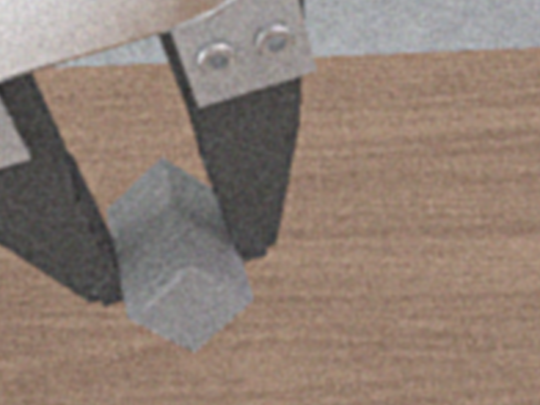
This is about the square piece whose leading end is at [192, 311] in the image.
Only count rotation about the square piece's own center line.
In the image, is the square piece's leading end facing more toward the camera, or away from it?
toward
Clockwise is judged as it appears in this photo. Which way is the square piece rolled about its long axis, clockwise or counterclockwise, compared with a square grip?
counterclockwise
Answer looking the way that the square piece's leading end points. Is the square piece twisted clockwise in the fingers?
yes
